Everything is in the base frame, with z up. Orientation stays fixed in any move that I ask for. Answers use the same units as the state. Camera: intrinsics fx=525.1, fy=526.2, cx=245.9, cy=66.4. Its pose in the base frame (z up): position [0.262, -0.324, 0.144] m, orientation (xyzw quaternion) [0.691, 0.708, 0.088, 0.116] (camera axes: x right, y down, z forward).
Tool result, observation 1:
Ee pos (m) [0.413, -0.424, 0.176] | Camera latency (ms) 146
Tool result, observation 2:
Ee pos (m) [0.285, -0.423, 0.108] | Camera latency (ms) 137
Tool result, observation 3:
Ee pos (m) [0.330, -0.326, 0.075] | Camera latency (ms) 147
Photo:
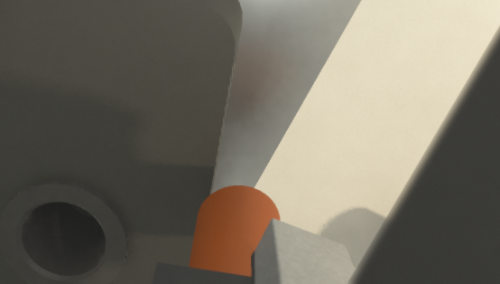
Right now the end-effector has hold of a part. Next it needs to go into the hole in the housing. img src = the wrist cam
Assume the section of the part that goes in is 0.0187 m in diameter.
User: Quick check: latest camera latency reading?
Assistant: 147 ms

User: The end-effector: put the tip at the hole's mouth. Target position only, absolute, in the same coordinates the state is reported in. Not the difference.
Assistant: [0.341, -0.369, 0.069]

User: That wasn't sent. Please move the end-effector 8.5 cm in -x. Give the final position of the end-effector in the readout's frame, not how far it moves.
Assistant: [0.245, -0.326, 0.075]

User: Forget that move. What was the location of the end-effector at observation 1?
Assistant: [0.413, -0.424, 0.176]
